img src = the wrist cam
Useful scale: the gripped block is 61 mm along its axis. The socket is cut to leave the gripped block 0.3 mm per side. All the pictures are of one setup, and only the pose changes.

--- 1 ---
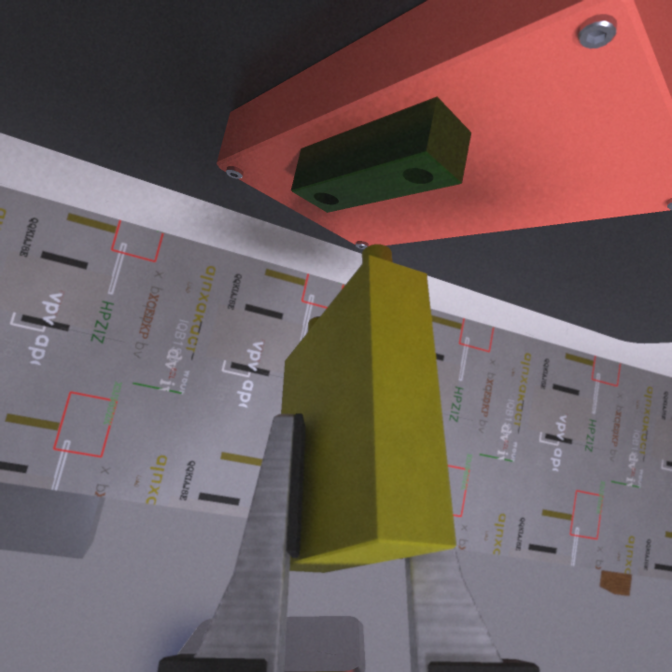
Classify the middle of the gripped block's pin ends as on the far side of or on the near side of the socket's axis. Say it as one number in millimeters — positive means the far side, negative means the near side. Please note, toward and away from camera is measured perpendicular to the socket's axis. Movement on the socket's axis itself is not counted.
0.1
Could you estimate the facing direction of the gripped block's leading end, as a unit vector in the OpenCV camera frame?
[0.01, -0.86, 0.51]

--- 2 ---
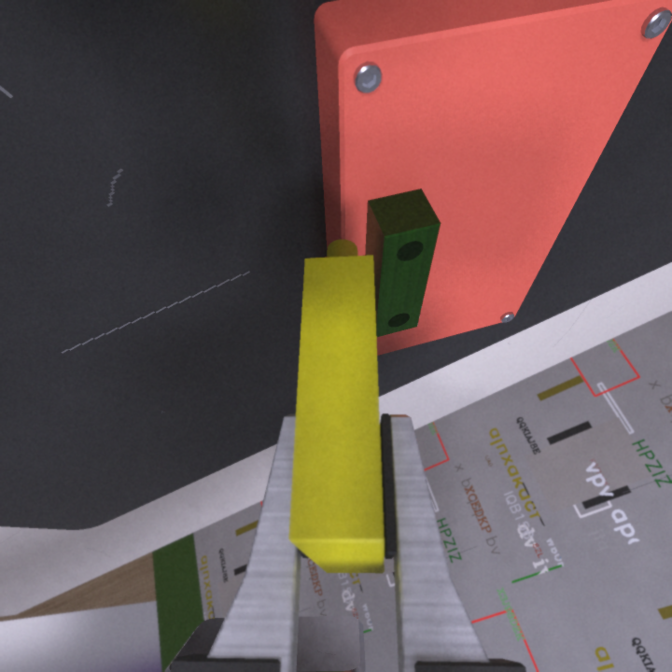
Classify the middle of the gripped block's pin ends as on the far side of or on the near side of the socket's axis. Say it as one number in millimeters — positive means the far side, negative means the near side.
-18.0
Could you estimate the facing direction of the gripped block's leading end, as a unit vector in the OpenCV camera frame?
[0.01, -0.86, 0.51]

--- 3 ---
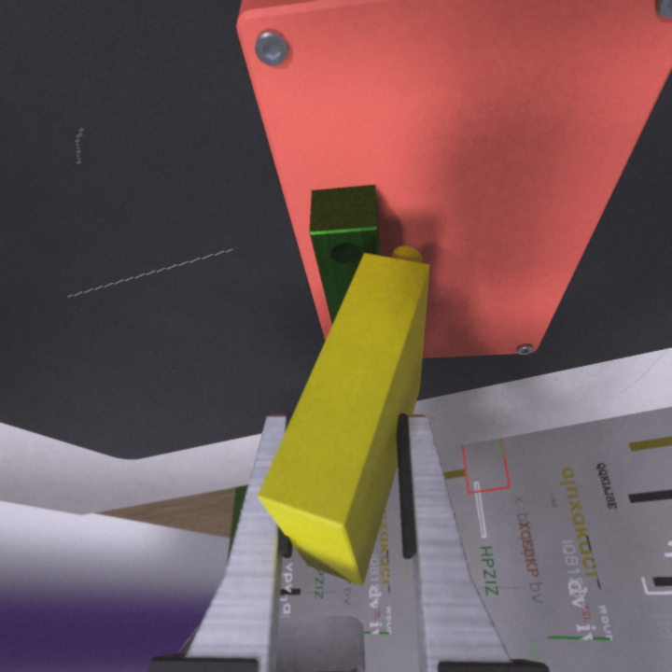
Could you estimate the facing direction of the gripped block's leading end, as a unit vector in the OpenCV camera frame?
[0.34, -0.78, 0.53]

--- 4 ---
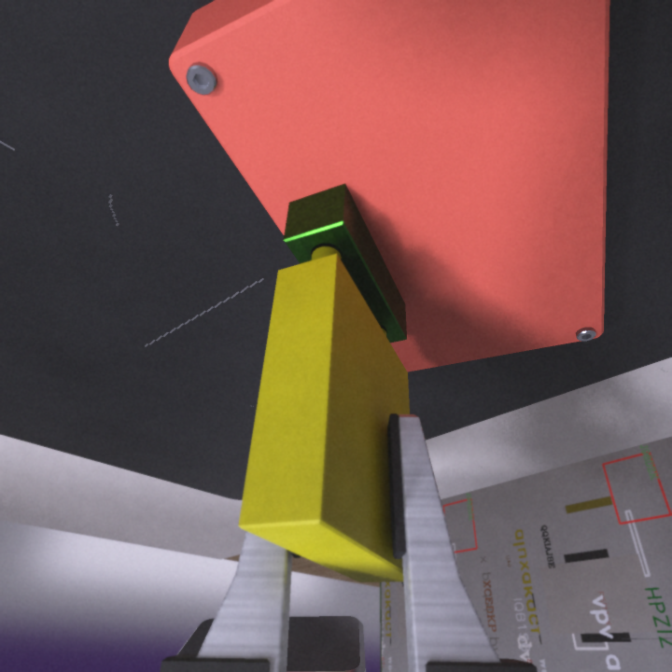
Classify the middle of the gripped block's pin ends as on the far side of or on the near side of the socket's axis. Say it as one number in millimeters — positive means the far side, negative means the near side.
0.1
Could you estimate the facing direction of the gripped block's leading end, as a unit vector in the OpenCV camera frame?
[0.05, -0.82, 0.58]
